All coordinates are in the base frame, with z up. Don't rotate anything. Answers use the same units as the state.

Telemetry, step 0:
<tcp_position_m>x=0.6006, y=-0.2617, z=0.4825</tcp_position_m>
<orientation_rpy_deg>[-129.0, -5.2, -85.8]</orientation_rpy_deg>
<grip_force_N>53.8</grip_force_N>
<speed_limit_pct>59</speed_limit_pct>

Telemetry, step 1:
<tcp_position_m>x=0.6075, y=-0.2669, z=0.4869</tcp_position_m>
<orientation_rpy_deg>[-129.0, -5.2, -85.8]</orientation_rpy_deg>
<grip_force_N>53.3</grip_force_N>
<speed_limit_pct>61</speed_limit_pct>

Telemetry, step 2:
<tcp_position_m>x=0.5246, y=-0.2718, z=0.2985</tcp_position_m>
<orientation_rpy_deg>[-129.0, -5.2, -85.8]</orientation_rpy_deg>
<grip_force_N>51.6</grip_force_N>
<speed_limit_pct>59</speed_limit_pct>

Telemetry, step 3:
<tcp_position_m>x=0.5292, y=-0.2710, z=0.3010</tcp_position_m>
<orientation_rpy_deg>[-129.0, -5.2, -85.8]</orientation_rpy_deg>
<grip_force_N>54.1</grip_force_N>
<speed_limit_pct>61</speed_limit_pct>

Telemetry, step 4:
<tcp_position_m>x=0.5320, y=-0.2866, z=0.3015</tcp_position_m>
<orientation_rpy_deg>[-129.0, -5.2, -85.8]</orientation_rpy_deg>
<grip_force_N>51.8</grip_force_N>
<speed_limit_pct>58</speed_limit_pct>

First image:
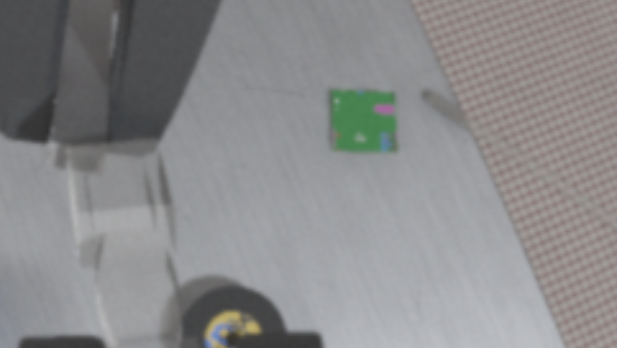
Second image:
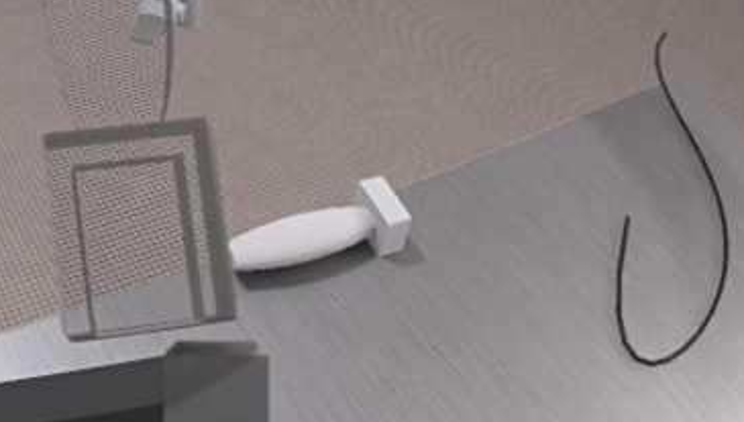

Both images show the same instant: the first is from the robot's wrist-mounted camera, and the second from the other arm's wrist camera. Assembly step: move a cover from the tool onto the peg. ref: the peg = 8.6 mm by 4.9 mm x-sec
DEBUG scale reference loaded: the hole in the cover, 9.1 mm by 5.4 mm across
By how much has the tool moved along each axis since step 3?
x=0.0028, y=-0.0156, z=0.0005

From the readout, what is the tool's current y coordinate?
-0.2866

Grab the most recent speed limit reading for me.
58%
